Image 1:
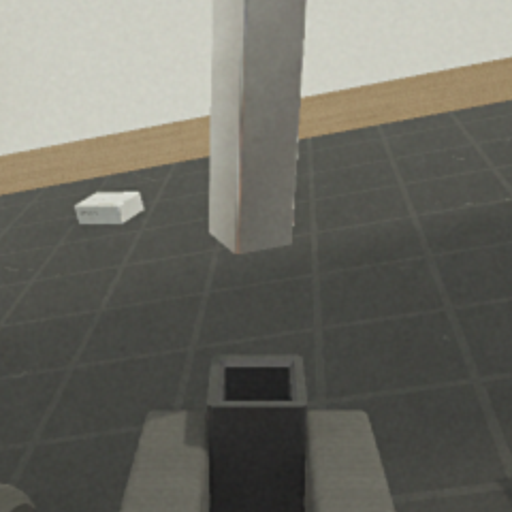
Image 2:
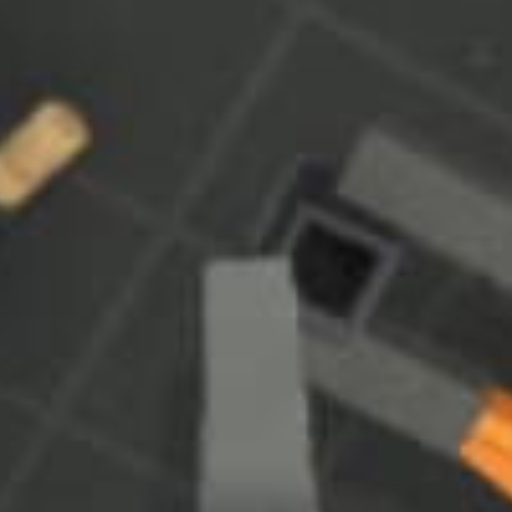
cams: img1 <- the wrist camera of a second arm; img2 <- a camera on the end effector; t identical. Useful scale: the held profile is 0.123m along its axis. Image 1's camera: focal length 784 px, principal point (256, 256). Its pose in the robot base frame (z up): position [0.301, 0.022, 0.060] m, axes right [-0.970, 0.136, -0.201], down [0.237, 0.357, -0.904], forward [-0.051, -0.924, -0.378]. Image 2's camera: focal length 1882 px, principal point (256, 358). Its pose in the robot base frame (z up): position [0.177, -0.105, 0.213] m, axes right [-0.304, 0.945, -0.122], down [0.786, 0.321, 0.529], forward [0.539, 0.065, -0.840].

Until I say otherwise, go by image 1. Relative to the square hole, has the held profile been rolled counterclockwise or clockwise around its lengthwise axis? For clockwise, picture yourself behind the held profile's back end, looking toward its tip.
Counterclockwise
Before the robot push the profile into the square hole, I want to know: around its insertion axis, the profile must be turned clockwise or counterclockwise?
Clockwise
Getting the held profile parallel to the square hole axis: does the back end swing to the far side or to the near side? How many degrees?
Far side, 2°
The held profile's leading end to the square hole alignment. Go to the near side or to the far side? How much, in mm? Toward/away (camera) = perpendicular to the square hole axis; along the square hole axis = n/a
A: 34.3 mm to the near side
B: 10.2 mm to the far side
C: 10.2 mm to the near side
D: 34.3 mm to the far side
C
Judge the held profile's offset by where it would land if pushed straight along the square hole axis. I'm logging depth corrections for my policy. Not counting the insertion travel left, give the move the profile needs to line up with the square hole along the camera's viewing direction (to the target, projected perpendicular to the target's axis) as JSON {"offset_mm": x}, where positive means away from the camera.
{"offset_mm": -10.2}
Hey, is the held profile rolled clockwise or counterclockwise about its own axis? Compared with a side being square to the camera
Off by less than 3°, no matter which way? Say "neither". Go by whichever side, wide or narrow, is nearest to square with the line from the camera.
Counterclockwise
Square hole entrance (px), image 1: (257, 379)
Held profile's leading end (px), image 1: (249, 237)
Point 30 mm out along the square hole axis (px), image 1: (257, 194)
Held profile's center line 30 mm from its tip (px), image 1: (257, 41)
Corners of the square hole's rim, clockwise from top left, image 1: (224, 362), (289, 362), (292, 398), (222, 398)
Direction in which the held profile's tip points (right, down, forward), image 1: [-0.04, 0.91, 0.42]
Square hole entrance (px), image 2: (328, 274)
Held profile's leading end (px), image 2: (250, 299)
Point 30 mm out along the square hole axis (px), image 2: (329, 358)
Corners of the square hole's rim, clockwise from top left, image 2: (311, 223), (381, 257), (344, 323), (275, 290)
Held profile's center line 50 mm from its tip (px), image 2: (256, 465)
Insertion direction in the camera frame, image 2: [0.03, -0.37, 0.93]
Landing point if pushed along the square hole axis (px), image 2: (255, 248)
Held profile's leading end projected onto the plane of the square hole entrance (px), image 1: (250, 346)
